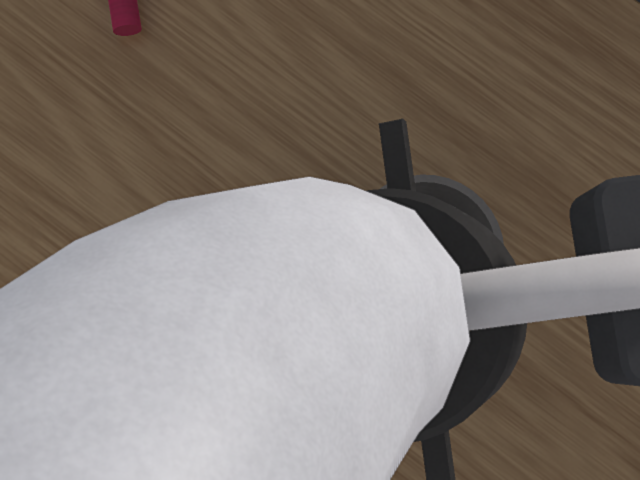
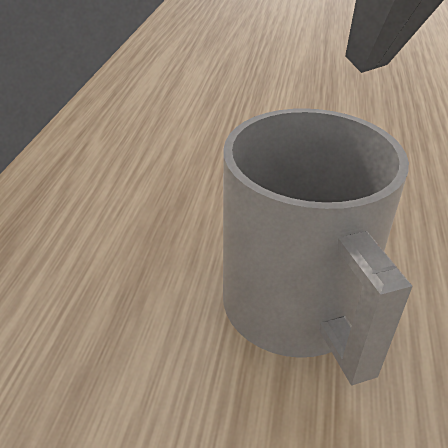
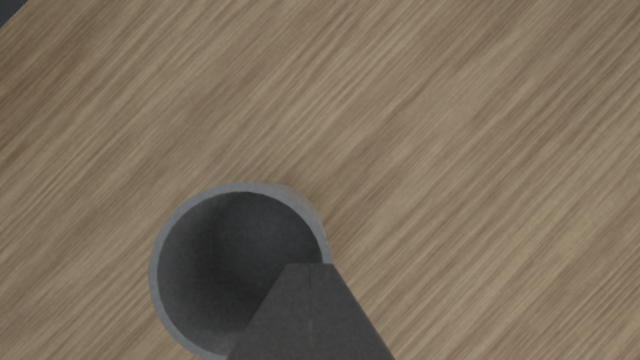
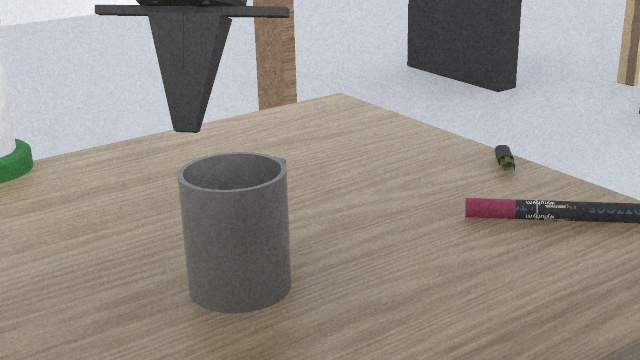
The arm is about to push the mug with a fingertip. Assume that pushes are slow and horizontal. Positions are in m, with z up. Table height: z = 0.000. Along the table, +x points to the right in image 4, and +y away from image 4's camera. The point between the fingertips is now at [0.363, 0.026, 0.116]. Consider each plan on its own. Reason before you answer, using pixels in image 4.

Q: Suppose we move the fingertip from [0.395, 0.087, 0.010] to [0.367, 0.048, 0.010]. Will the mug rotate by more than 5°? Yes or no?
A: Center of mass: [241, 234]
Path: [252, 236] to [210, 260]
Looking along the push, its line passes 0.030 m right of the center of mass.
Pushing on the right turns it counterclockwise.
Answer: Yes

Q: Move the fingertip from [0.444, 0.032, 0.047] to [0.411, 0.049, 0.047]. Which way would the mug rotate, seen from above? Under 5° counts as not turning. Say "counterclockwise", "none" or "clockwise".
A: Center of mass: [241, 234]
Path: [314, 220] to [266, 211]
Looking along the push, its line passes 0.022 m right of the center of mass.
Pushing on the right turns it counterclockwise.
Answer: counterclockwise
